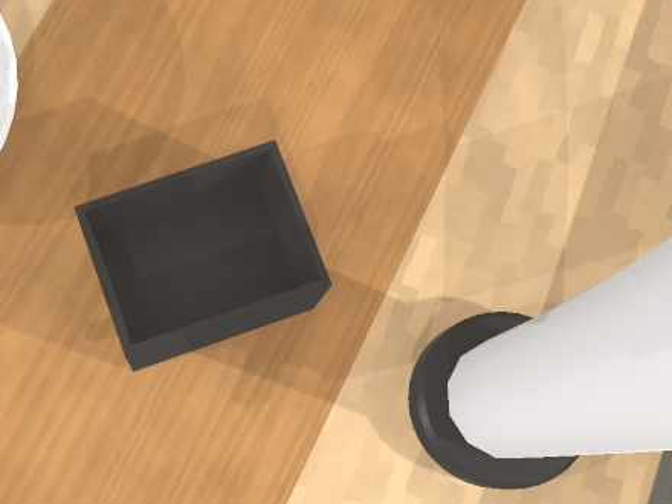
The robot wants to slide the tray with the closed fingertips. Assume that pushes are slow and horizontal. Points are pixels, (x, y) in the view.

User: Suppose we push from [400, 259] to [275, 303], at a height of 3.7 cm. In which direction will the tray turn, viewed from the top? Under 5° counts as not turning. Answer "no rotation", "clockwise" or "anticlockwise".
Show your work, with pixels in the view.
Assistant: In the view, it goes mostly left.
The center of mass is at [200, 263]. Projected to the push's height, it's at [201, 256].
The push's line passes below the center of mass.
Pushing left, below the center of mass, turns it clockwise.
Answer: clockwise
